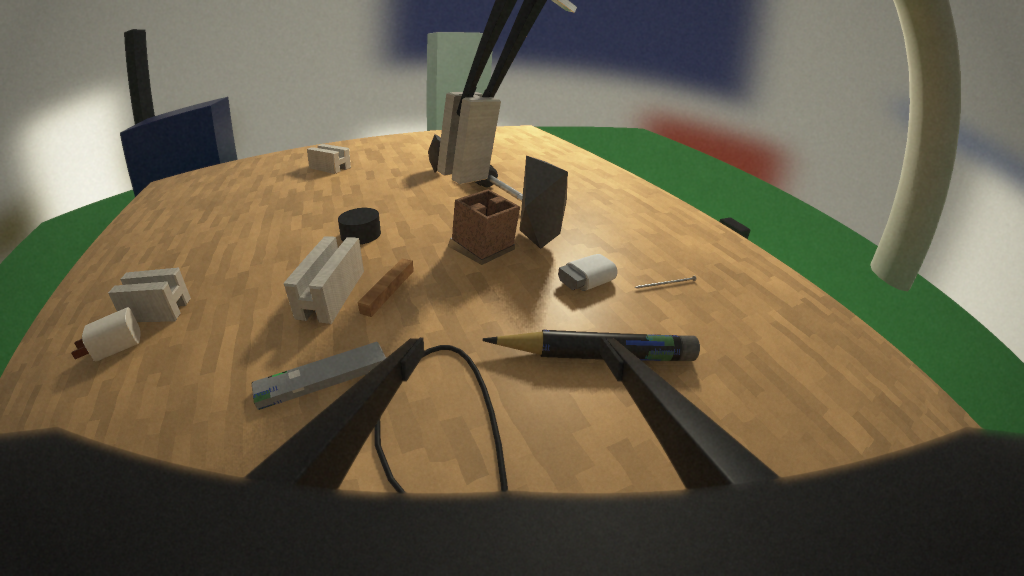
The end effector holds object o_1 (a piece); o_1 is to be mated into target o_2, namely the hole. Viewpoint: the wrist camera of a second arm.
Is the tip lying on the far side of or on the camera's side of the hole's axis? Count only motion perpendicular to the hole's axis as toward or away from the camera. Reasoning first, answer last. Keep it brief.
Tip at (462, 175), hole at (487, 202)
Gap along the axis ≈ 12.3 mm
Pushed straight in, it lands at (460, 189)
Its miss has a component of 10.4 px away from the camera
Scale that way ≈ 0.55 px/mm
Offset = 10.4 / 0.55 = 18.9 mm
Answer: far side
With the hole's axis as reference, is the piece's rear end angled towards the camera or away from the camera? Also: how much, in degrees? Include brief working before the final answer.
If it were straight, the piece would be seen about 66° from end-on
It's seen about 68° from end-on
Its rear end leans 68 - 66 = 2° away from the camera, so its tip points towards the camera
Answer: 2 degrees away
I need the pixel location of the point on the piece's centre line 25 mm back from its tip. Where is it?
(466, 146)
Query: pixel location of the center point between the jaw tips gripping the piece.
(468, 118)
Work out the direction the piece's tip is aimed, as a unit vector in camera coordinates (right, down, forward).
[-0.18, 0.79, 0.59]
